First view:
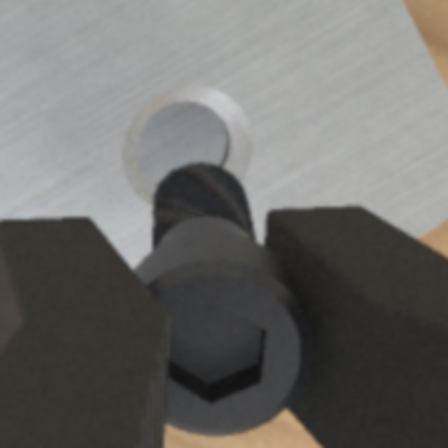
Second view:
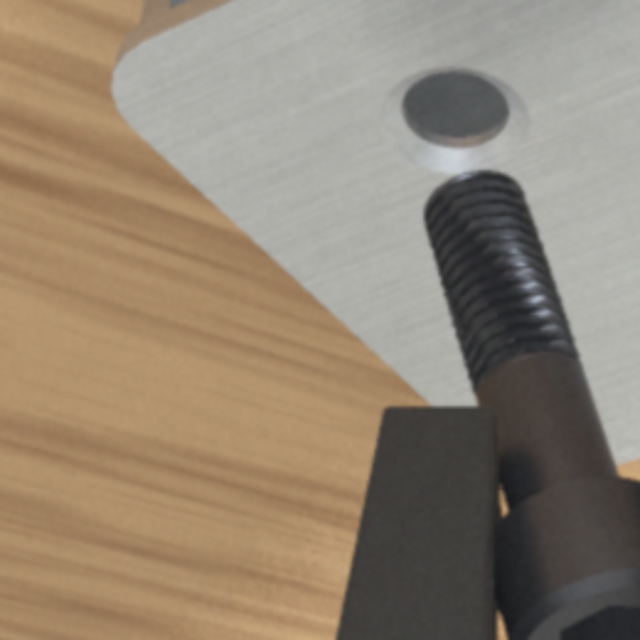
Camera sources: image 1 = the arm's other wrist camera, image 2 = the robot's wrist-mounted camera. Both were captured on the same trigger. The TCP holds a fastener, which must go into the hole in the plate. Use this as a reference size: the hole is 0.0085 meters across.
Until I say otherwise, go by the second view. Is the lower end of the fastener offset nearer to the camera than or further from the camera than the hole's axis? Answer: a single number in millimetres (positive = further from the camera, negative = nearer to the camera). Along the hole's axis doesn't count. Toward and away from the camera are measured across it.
-2
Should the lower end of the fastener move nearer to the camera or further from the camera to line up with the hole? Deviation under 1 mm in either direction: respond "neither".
Further
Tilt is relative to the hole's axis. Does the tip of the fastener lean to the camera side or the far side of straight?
It leans to the far side, by 2°.
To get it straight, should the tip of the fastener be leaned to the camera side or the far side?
Lean it 2° to the camera side.
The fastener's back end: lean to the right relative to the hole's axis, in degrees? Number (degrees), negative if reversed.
15
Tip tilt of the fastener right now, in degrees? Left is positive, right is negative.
+15°
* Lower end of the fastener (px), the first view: (200, 205)
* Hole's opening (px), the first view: (187, 150)
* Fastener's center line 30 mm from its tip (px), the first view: (210, 317)
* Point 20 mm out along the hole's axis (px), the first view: (259, 206)
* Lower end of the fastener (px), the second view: (473, 205)
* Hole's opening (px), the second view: (454, 122)
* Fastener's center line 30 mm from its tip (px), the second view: (577, 536)
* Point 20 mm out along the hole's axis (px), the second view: (443, 322)
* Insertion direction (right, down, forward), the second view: [-0.01, -0.82, 0.57]
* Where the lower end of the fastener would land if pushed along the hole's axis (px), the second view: (478, 101)
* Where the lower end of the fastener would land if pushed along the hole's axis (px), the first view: (164, 175)
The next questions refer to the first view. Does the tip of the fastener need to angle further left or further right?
Further left
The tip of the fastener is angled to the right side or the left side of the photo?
It is angled to the right side.
